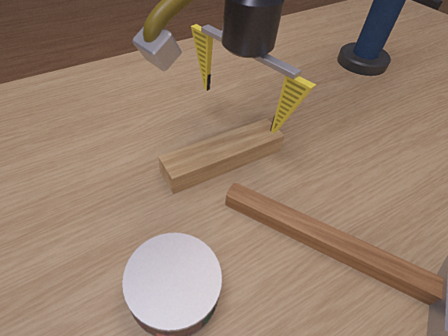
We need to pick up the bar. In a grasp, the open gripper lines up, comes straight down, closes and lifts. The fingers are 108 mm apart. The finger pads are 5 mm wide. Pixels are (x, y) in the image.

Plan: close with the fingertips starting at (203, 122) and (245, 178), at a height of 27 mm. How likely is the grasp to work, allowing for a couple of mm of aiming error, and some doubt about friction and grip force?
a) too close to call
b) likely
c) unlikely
a
